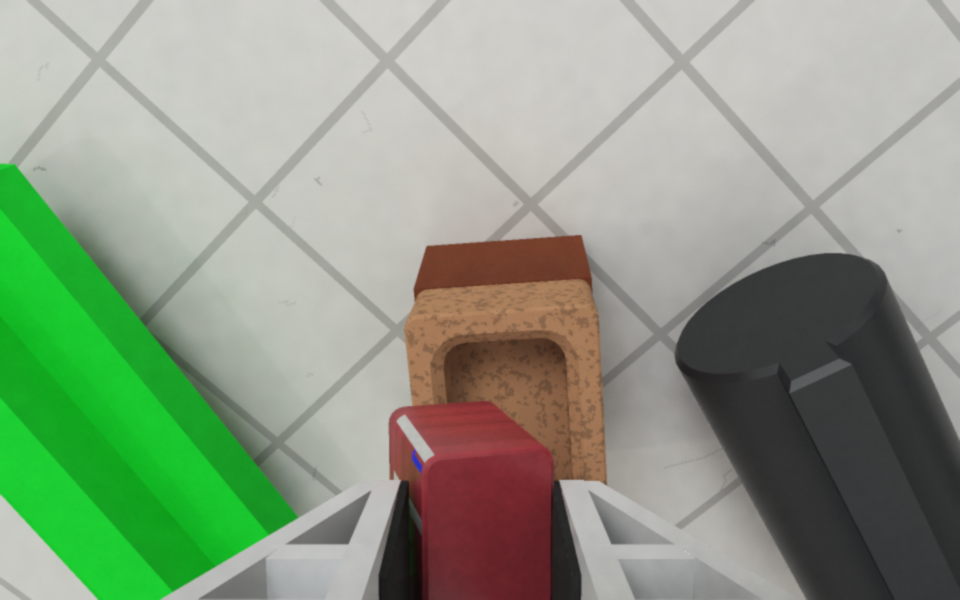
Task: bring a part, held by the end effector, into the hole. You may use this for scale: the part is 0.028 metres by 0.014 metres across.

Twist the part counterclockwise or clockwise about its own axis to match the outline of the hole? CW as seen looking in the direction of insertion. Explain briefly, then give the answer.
Across its leading end, its midline runs from (393, 517) to (495, 506)
Matched to the hole, that would run from (393, 521) to (494, 502)
So it's rolled about 5° clockwise
So: counterclockwise
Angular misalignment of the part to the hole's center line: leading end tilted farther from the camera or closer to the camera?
farther
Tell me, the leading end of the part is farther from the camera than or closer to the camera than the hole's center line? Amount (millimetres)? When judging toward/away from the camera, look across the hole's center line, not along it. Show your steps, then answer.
Leading end at (445, 511), hole at (510, 448)
Gap along the axis ≈ 15.4 mm
Pushed straight in, it lands at (454, 459)
Its miss has a component of 16.1 px farther from the camera
Scale that way ≈ 6.51 px/mm
Offset = 16.1 / 6.51 = 2.5 mm
So: farther, 2.5 mm
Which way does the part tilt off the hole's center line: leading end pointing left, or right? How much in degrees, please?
left, 17 deg
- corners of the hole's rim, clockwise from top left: (440, 347), (565, 340), (577, 544), (459, 550)
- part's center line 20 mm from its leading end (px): (488, 579)
